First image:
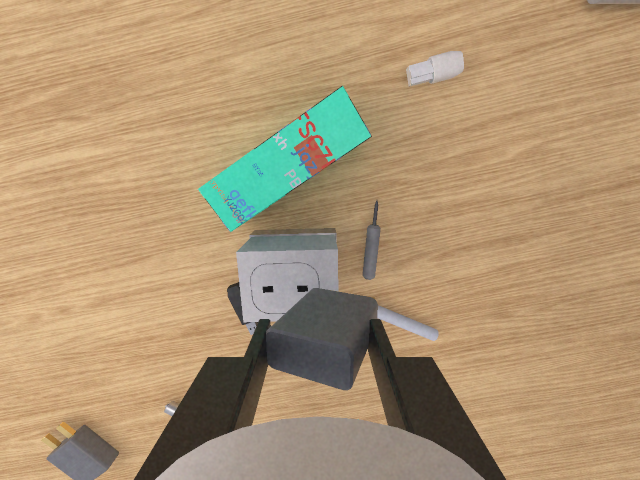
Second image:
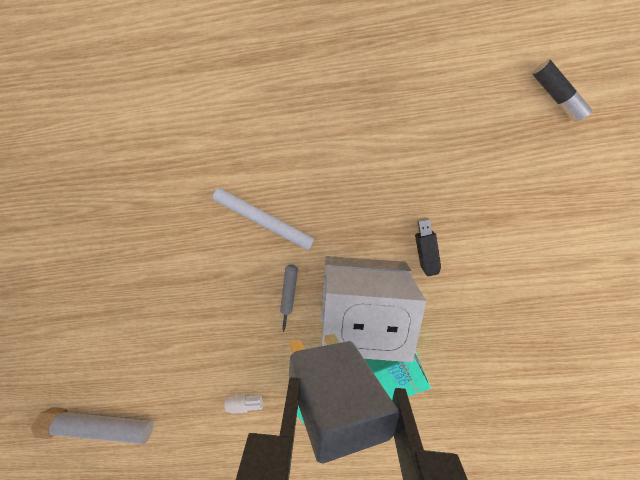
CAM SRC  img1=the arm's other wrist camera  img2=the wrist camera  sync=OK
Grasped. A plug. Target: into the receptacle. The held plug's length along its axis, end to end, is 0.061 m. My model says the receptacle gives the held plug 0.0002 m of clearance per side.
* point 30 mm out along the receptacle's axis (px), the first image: (278,312)
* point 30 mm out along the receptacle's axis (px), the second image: (383,362)
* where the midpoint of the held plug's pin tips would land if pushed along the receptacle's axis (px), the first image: (348,286)
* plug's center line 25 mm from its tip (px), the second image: (327,371)
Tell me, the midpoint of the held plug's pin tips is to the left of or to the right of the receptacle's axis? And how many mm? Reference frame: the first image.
40 mm right
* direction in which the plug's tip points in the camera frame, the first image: [0.38, -0.22, 0.90]
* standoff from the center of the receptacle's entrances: 15 mm
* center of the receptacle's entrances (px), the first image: (285,289)
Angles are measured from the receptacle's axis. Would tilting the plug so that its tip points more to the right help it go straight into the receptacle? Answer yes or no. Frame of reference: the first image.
no
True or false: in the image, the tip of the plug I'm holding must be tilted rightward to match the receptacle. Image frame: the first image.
False
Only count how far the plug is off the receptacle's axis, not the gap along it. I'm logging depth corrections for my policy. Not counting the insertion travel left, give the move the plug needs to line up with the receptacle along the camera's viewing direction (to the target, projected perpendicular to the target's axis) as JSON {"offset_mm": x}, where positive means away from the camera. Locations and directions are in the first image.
{"offset_mm": 3}
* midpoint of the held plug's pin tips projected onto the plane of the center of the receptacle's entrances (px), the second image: (313,324)
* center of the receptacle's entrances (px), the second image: (375,328)
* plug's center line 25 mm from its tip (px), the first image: (336,316)
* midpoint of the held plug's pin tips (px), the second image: (312,339)
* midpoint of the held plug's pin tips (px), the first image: (351,296)
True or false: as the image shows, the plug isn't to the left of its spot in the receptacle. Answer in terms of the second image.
False
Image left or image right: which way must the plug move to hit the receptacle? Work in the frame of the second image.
Image right
